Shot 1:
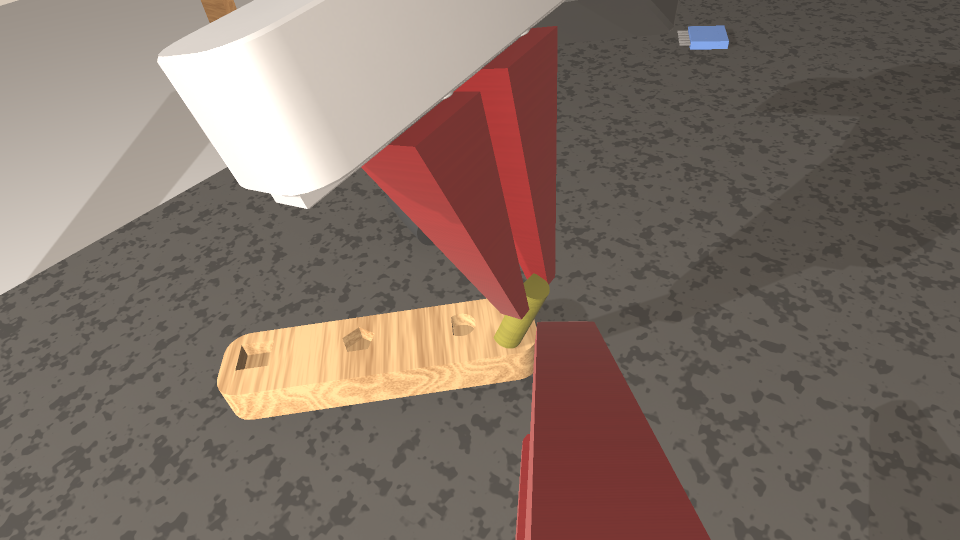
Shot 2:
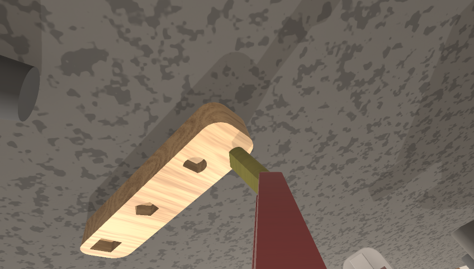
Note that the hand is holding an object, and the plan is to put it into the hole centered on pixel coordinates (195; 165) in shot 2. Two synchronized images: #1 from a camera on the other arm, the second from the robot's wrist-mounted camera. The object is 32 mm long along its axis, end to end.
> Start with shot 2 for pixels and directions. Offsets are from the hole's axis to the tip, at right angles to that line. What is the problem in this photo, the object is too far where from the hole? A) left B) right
B
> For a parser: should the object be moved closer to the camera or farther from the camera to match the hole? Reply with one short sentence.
It should be moved farther from the camera.
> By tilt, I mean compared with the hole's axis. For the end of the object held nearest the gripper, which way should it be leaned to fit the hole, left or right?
left
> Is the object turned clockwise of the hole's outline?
Yes.
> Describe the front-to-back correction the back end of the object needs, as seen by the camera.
Leaning away from the camera
